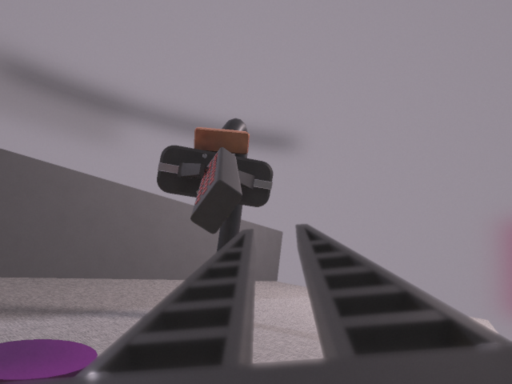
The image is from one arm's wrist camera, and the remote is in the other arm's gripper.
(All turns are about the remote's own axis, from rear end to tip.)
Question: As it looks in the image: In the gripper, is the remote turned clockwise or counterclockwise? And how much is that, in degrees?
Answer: clockwise, 25°
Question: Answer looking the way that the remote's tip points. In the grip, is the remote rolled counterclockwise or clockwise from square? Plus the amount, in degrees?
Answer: counterclockwise, 25°
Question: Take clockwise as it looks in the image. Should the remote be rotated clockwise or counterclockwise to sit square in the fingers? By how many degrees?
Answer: counterclockwise, 25°
